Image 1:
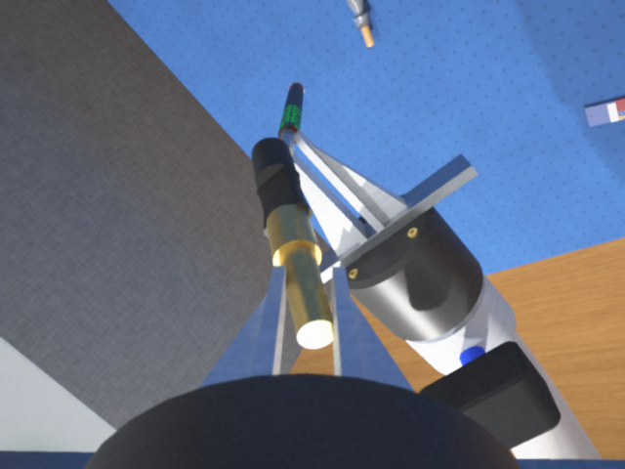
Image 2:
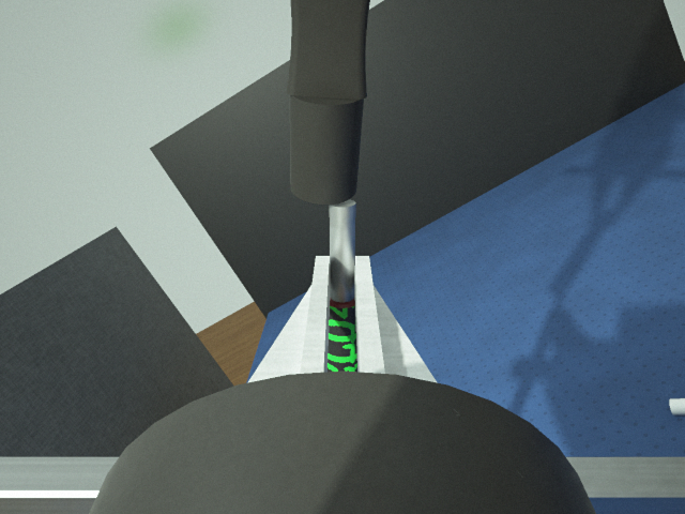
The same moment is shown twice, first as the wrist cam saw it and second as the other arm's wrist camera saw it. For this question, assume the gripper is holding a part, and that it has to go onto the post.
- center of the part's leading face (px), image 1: (270, 155)
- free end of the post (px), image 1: (285, 152)
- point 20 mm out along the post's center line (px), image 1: (282, 170)
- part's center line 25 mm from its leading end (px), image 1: (278, 186)
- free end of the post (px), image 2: (342, 202)
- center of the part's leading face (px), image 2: (323, 188)
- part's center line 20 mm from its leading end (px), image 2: (326, 105)
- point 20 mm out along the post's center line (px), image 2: (342, 113)
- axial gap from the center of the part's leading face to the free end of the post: 2.4 mm
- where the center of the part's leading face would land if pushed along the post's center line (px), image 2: (323, 198)
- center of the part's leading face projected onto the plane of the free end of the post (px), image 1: (271, 153)

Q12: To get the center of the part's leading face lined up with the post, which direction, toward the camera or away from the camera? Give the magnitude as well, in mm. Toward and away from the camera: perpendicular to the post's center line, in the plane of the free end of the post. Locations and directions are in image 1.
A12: toward, 1.5 mm

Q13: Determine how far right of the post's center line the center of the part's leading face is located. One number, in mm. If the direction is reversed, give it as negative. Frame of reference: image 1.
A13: -5.5

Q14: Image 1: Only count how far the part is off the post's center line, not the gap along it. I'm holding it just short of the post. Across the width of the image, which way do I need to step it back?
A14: To the right.

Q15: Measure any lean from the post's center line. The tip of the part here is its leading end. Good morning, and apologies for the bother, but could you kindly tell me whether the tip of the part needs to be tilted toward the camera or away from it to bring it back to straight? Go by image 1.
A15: Away

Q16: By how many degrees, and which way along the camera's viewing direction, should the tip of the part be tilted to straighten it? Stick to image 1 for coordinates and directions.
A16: 5° away from the camera

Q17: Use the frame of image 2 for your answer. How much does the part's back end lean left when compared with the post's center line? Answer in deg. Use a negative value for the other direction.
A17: -3
